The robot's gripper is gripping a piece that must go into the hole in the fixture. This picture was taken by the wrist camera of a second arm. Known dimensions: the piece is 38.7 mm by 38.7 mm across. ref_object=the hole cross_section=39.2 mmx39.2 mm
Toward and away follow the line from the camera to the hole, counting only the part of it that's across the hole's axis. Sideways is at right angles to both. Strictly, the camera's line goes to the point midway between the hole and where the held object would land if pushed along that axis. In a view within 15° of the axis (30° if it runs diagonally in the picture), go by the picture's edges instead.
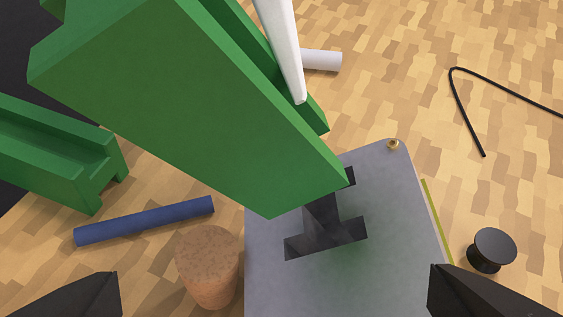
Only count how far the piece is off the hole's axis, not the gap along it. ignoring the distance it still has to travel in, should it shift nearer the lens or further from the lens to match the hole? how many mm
nearer the lens, 10.9 mm
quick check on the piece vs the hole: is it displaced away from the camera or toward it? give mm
away from the camera, 10.9 mm
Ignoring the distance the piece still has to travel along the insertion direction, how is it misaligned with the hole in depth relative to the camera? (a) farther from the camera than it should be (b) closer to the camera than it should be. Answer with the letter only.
a
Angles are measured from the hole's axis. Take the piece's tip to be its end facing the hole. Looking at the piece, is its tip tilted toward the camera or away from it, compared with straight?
away
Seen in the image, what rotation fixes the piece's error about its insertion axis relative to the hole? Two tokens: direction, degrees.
clockwise 5
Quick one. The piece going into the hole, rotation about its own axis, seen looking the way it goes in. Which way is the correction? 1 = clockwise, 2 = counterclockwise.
1
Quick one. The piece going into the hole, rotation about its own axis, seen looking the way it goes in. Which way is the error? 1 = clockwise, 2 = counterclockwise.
2
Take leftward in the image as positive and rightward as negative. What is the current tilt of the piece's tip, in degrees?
-6°
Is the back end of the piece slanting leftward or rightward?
It slants leftward.
